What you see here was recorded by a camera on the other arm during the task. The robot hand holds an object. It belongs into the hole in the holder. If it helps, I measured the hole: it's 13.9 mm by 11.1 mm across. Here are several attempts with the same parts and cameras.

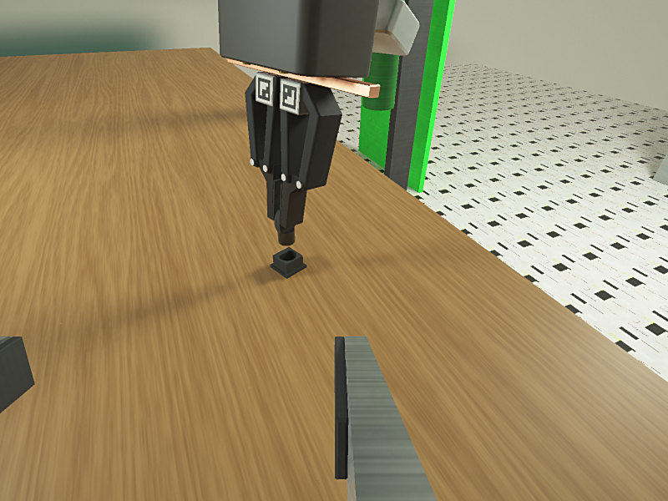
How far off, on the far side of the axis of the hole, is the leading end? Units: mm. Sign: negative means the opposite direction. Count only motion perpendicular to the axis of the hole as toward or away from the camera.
0
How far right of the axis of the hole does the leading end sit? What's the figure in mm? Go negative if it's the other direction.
0
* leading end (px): [286, 241]
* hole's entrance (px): [287, 255]
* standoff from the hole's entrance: 13 mm

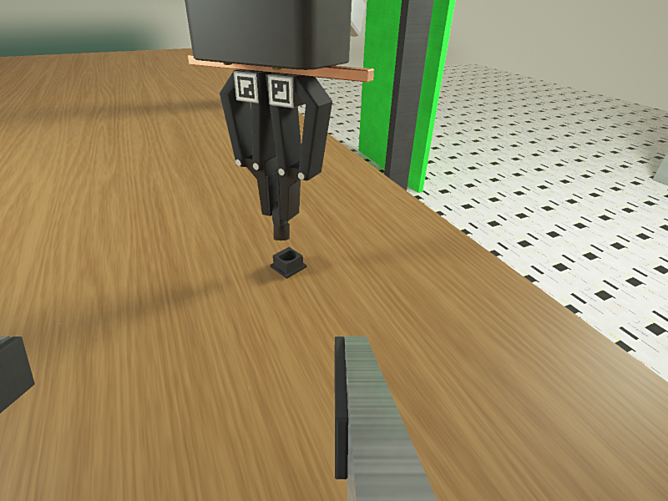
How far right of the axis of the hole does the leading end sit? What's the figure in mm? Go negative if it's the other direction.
-4
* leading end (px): [281, 238]
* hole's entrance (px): [287, 255]
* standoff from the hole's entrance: 16 mm

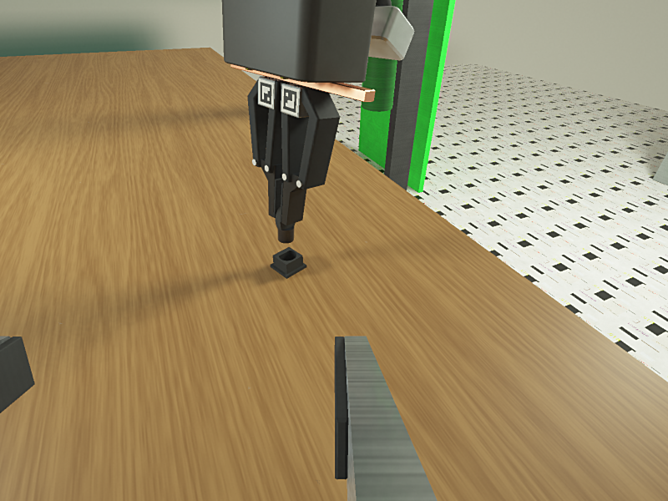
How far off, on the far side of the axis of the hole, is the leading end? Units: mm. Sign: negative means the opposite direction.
10
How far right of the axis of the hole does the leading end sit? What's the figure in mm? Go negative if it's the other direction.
-1
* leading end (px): [285, 239]
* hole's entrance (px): [287, 255]
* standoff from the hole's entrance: 8 mm

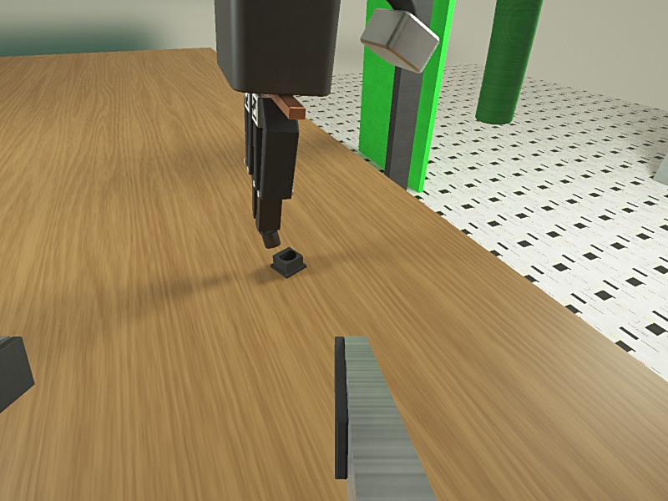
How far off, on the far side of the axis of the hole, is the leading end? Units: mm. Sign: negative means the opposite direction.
6
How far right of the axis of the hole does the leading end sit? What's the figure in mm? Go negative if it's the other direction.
-11
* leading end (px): [273, 245]
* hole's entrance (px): [287, 255]
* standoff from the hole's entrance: 7 mm

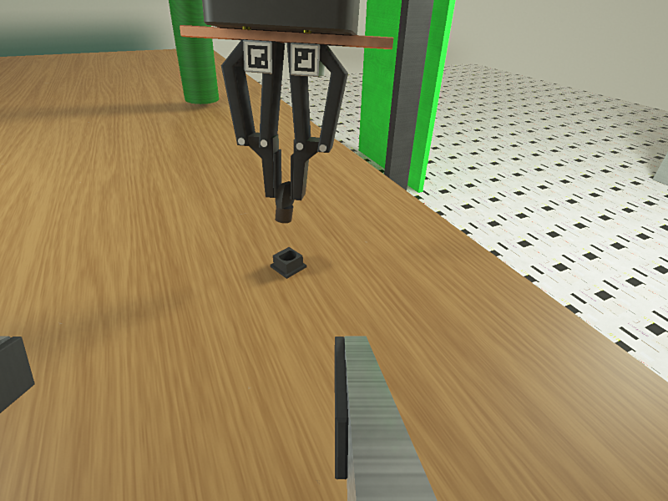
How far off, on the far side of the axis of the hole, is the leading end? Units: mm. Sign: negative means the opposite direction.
2
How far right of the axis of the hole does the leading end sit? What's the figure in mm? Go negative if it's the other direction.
-2
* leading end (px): [283, 219]
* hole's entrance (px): [287, 255]
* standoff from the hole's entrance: 31 mm

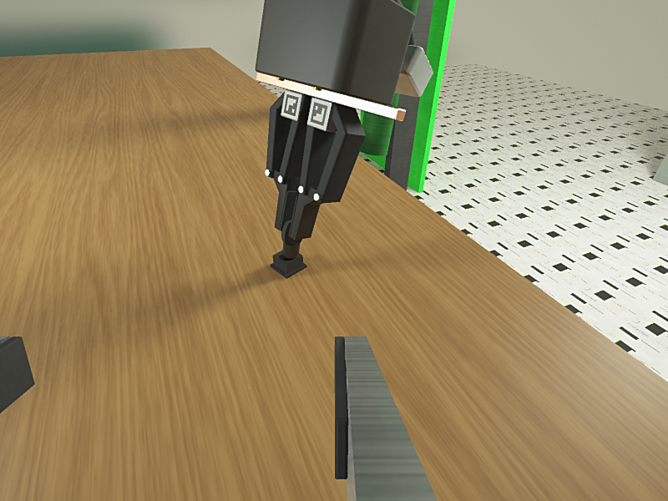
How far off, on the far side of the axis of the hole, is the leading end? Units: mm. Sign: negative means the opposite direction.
-3
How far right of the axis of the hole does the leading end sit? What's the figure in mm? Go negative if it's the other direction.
2
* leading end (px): [290, 254]
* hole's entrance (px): [287, 255]
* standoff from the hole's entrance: 3 mm

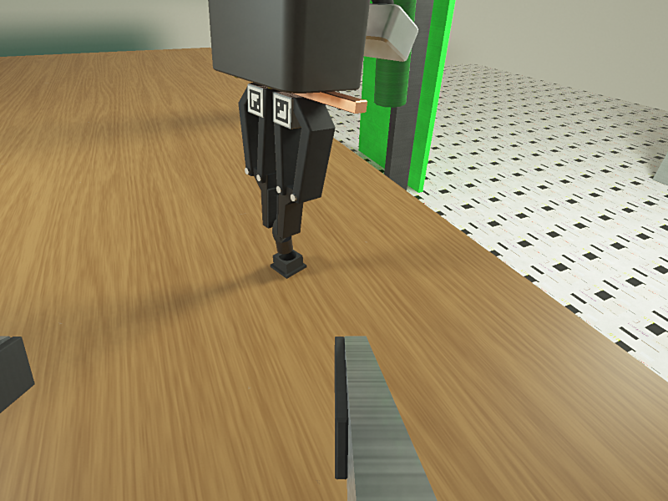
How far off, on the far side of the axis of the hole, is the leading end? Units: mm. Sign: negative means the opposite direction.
-2
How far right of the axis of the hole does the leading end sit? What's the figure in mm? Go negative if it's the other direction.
-2
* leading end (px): [284, 249]
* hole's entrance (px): [287, 255]
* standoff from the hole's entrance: 7 mm

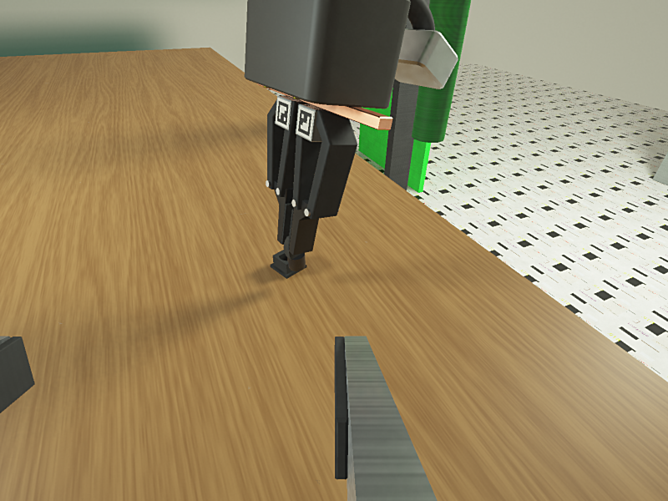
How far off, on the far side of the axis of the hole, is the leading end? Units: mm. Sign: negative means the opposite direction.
-18
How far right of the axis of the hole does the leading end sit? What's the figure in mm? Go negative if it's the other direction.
7
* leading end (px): [297, 265]
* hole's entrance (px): [287, 255]
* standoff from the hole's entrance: 3 mm
